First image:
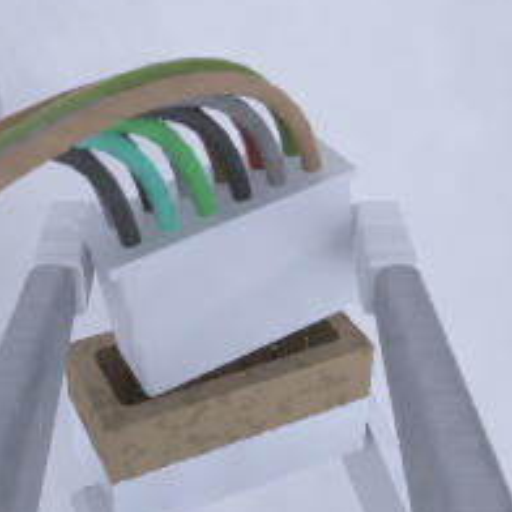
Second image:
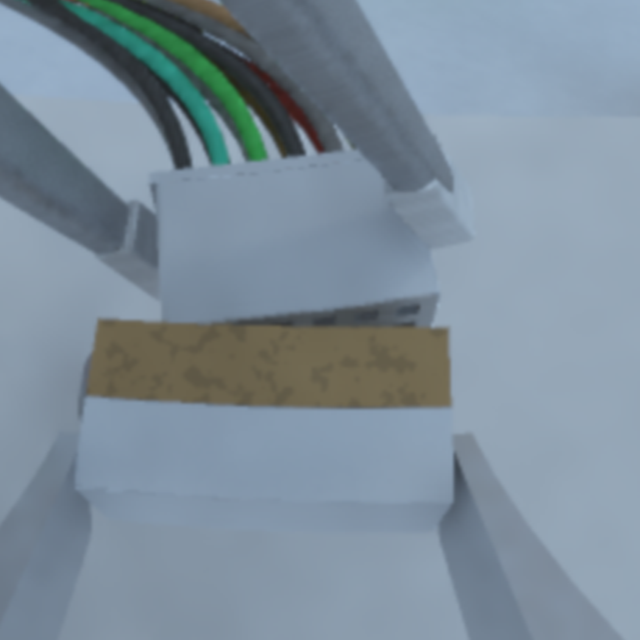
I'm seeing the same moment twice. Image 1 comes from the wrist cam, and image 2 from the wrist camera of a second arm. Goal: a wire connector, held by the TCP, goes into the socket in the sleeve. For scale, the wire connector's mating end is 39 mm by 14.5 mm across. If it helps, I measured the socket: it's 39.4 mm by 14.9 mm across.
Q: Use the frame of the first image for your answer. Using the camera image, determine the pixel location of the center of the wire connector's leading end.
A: (240, 324)

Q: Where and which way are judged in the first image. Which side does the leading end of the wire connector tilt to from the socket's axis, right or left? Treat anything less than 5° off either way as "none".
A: right

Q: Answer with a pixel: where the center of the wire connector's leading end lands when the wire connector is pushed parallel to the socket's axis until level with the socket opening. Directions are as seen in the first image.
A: (240, 339)

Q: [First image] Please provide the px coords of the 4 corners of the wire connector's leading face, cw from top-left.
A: (116, 347), (319, 257), (364, 300), (150, 400)

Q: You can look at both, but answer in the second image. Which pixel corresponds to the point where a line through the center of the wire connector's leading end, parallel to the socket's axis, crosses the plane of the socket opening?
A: (302, 354)

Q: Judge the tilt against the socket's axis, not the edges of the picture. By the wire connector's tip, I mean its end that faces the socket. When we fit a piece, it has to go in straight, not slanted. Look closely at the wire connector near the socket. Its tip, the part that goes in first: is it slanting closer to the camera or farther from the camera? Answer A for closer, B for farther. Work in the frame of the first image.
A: B

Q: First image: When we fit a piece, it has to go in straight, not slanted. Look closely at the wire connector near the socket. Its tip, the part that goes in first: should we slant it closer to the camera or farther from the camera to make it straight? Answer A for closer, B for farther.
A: A

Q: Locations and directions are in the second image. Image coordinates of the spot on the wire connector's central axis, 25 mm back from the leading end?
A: (282, 189)

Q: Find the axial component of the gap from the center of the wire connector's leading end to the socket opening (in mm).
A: 3.4 mm

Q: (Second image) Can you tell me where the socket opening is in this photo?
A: (274, 354)

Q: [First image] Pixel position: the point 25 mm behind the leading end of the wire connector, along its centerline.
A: (216, 199)

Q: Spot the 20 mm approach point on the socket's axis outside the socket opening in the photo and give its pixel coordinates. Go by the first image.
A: (218, 244)

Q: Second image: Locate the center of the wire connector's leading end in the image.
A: (303, 333)

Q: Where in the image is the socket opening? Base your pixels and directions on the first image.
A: (218, 344)

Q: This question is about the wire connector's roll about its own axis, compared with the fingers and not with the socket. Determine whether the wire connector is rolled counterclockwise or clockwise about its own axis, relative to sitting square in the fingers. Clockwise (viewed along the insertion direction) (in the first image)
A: counterclockwise

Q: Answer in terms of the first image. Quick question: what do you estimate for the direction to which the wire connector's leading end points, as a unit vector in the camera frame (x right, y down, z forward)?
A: [0.16, 0.80, 0.58]

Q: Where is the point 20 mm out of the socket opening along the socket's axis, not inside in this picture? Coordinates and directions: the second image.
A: (281, 233)
